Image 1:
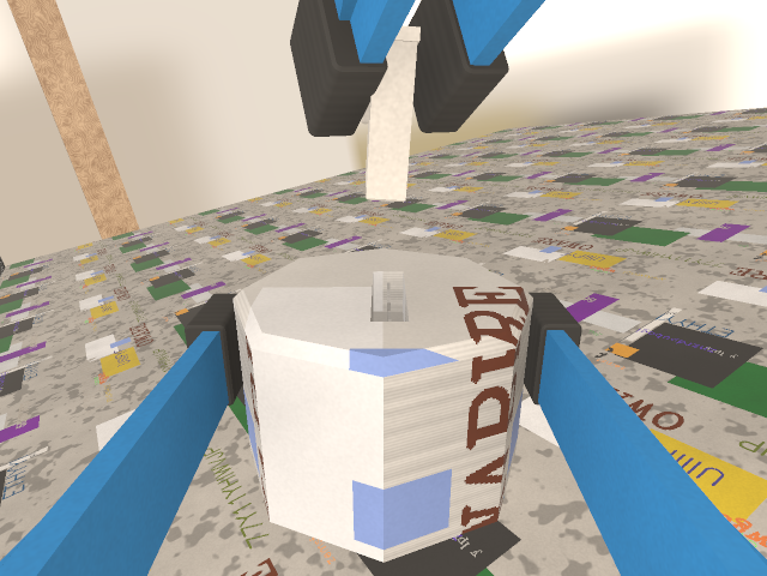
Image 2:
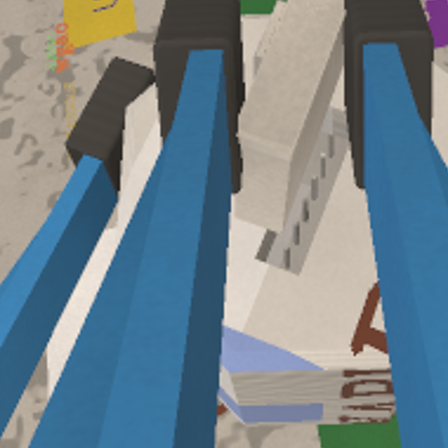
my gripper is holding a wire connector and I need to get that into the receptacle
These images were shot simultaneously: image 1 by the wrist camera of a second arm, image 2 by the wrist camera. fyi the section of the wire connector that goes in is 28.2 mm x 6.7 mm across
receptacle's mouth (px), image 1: (388, 293)
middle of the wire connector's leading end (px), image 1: (382, 189)
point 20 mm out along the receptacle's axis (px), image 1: (389, 202)
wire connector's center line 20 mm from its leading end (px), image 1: (389, 78)
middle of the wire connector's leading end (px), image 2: (292, 136)
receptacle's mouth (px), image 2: (309, 184)
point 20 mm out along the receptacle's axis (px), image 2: (309, 130)
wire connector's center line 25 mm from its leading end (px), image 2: (303, 44)
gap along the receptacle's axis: 23 mm
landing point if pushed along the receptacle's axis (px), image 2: (295, 199)
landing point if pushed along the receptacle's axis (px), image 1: (383, 299)
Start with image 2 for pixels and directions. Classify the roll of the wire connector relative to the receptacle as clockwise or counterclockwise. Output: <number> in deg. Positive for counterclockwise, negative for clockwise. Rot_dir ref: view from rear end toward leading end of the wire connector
2
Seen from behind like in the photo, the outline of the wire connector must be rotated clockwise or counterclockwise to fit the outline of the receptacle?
clockwise
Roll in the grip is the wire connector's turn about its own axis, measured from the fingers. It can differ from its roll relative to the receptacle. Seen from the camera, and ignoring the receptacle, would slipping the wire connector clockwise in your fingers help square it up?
No
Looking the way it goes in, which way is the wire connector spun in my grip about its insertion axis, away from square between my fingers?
Clockwise
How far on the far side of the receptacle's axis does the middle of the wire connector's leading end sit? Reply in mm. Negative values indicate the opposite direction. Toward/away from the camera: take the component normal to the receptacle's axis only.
-3
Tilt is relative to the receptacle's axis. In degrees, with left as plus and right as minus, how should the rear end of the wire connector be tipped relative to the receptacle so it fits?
+4°
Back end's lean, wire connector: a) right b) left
a
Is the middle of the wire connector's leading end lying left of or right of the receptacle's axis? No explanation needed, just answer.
left
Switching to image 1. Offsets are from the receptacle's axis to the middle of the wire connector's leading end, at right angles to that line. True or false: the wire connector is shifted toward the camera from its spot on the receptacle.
True
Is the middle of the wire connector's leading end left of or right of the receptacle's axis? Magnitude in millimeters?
left, 1 mm
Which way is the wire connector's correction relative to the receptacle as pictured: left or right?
Right
